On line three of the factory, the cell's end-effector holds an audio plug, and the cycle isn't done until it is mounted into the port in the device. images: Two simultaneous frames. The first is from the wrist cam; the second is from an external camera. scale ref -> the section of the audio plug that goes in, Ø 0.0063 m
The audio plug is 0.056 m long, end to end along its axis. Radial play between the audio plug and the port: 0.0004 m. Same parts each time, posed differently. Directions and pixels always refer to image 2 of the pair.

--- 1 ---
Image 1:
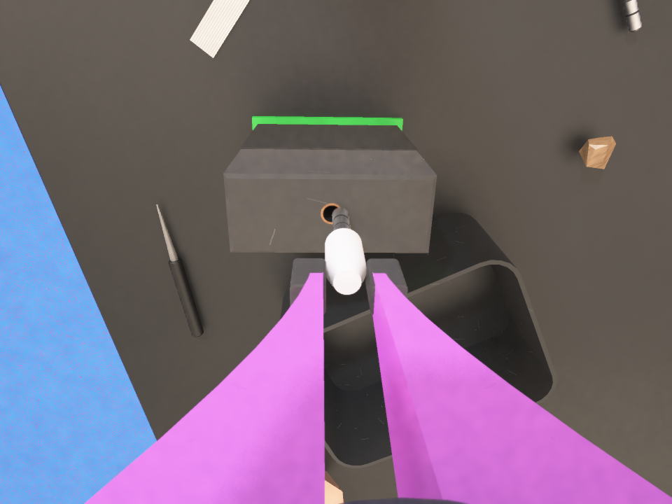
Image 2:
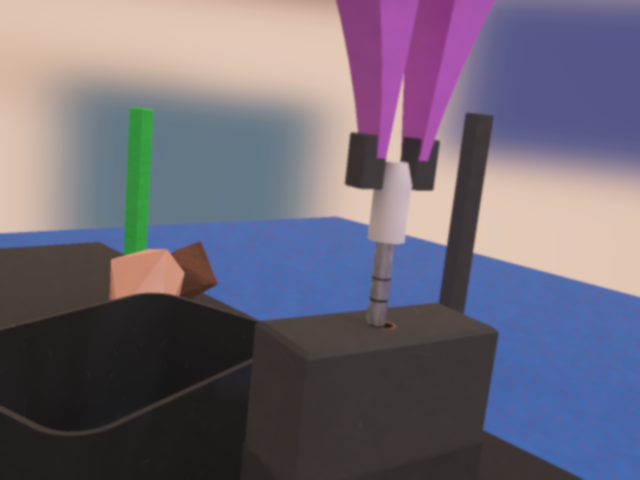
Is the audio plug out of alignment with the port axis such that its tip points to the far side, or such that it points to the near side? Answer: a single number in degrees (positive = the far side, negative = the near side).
0
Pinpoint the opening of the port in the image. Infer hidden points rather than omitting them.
(383, 325)

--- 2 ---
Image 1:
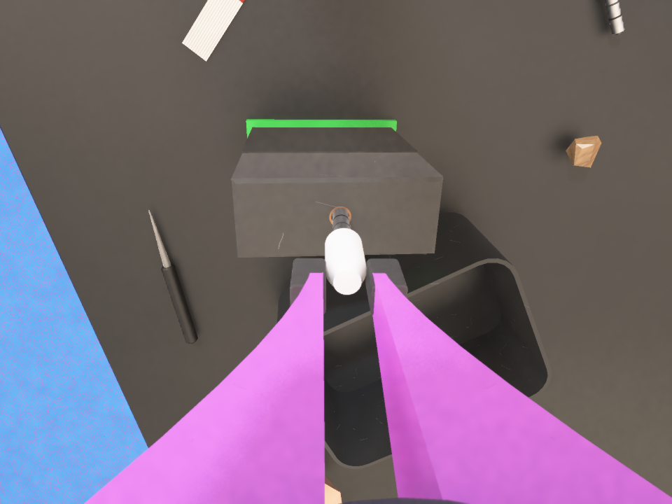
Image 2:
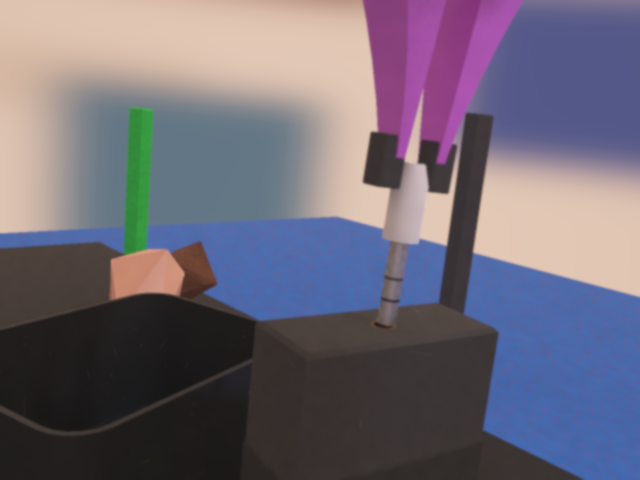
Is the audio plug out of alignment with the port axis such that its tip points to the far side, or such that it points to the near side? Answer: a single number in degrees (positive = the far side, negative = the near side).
-2
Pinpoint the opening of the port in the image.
(383, 325)

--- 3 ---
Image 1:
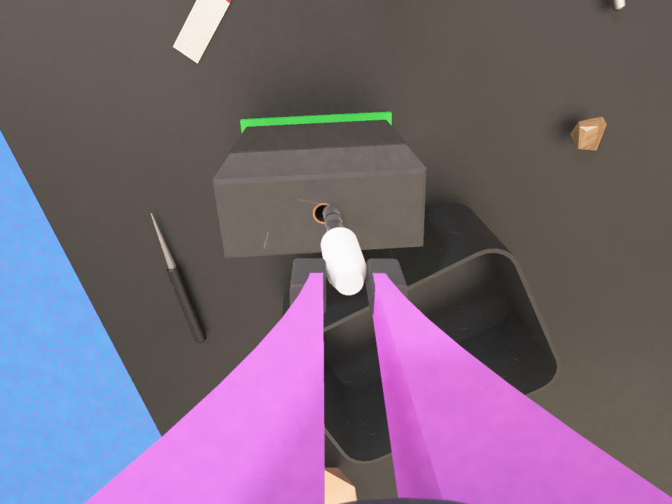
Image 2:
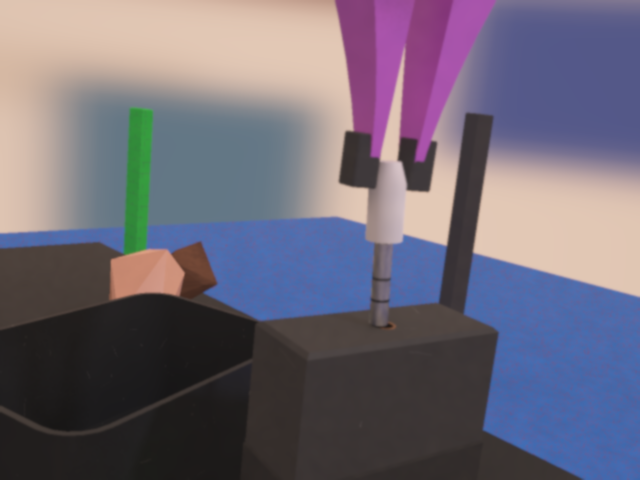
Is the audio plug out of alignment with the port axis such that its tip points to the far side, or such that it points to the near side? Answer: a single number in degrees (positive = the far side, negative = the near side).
1
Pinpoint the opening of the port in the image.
(383, 325)
